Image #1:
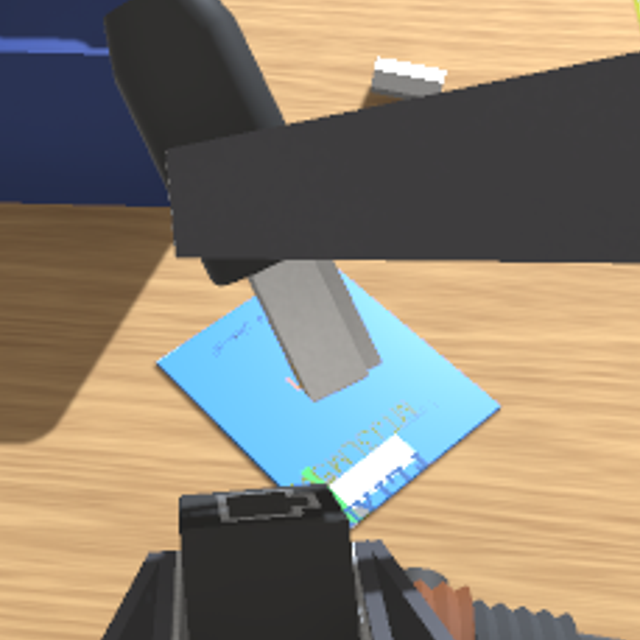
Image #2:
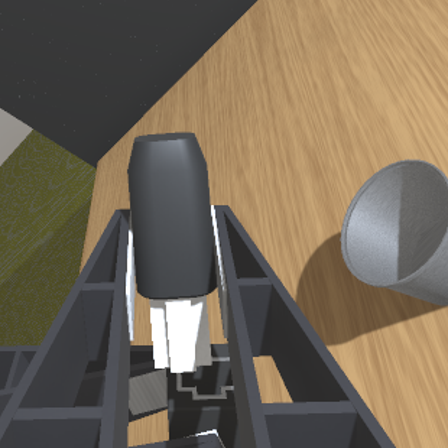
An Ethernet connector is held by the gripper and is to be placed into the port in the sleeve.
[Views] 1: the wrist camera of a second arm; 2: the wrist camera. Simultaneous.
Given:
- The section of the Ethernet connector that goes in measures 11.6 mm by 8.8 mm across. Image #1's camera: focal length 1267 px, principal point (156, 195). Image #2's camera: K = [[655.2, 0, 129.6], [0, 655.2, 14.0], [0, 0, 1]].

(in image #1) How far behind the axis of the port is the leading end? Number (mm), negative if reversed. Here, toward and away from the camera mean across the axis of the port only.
-5

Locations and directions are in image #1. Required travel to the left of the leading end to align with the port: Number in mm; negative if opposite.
10

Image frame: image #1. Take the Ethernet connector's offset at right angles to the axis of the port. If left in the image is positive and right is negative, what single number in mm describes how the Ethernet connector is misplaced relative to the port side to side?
-10 mm

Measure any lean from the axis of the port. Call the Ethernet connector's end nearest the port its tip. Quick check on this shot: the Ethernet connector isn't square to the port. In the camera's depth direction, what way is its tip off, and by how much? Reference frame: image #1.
Away from the camera, 4°

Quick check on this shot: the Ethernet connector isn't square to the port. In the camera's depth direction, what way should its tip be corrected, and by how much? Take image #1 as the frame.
Toward the camera, 4°

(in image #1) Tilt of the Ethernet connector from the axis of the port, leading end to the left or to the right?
right
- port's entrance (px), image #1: (258, 504)
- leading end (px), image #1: (333, 382)
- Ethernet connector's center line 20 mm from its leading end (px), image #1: (253, 216)
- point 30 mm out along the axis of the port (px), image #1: (234, 239)
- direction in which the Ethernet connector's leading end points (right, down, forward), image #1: [0.43, 0.90, 0.00]
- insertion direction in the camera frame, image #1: [0.09, 1.00, -0.03]
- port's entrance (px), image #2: (207, 373)
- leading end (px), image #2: (182, 359)
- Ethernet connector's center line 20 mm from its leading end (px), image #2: (174, 262)
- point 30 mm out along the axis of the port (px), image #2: (203, 263)
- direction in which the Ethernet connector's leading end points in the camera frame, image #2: [0.08, 1.00, -0.05]
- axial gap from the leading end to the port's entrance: 14 mm
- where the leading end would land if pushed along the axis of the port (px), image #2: (185, 409)
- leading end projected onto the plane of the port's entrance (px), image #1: (345, 507)
